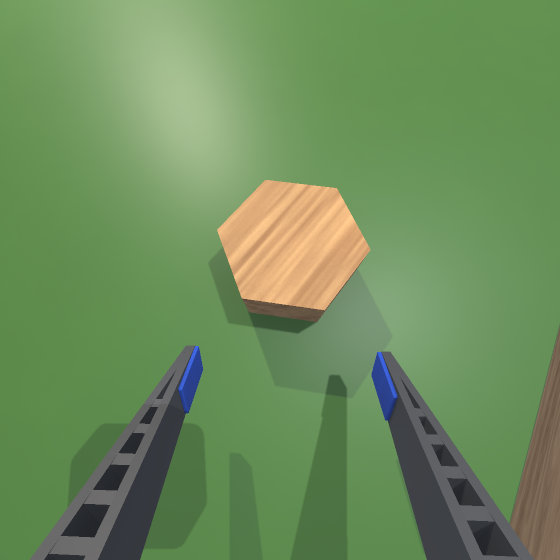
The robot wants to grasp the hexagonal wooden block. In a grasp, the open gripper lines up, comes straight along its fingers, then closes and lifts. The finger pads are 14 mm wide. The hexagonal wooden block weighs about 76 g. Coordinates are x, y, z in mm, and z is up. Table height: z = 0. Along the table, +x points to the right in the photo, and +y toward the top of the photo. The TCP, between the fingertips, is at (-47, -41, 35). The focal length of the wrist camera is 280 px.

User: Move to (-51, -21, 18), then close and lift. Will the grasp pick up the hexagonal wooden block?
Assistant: No.

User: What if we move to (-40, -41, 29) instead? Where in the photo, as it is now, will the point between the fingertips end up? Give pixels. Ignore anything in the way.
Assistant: (301, 361)
